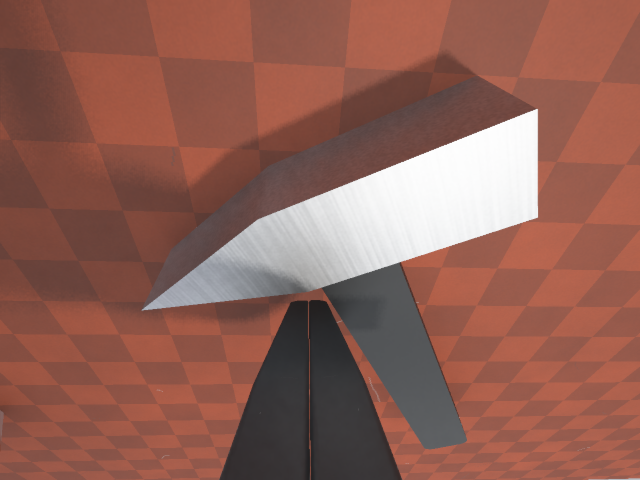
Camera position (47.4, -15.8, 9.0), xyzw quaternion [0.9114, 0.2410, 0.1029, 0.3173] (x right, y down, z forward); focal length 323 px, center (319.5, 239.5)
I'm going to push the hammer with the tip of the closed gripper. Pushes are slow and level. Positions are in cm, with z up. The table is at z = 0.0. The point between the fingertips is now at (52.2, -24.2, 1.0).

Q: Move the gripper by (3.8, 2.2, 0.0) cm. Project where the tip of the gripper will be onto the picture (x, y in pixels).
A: (422, 301)

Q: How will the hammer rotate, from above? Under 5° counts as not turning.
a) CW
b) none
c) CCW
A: c

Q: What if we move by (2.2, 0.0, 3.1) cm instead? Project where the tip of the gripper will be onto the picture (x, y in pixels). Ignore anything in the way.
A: (368, 398)

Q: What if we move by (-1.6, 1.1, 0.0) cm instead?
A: (283, 270)

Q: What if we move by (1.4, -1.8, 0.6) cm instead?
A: (317, 351)

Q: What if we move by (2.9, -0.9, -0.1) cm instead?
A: (356, 335)

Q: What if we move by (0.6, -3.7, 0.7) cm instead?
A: (278, 370)

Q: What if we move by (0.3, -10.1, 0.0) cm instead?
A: (224, 412)

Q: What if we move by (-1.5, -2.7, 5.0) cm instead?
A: (218, 477)
